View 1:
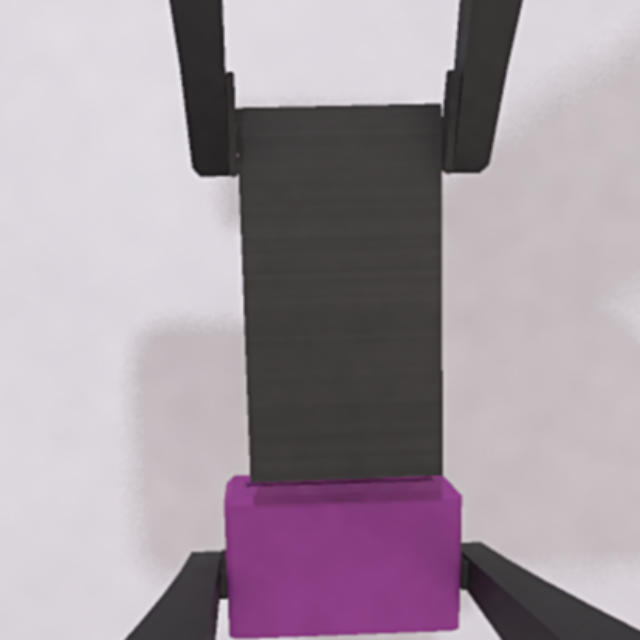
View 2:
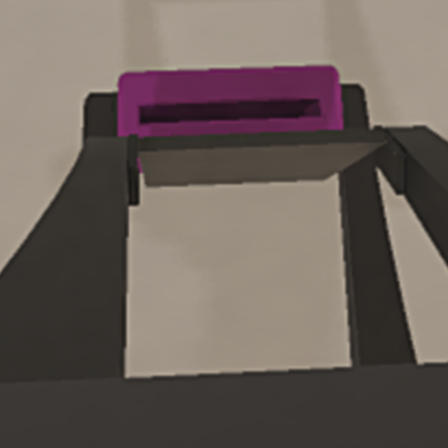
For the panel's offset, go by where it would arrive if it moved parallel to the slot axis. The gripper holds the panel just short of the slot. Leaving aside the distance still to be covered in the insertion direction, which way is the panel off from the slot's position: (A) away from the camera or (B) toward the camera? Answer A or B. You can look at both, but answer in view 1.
B
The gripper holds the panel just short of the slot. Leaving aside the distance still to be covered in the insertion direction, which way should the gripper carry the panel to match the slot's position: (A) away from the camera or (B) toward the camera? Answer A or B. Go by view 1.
A
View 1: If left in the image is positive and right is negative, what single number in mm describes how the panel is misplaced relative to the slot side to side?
-2 mm
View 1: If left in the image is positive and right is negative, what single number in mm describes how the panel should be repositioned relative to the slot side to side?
+2 mm
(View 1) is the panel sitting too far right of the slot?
yes
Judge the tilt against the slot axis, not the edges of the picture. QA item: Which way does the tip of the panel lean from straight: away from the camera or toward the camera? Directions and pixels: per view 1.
The tip leans 3° toward the camera.
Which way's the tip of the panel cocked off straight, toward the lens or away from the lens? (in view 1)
Toward
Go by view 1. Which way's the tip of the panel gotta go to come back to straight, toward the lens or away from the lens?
Away
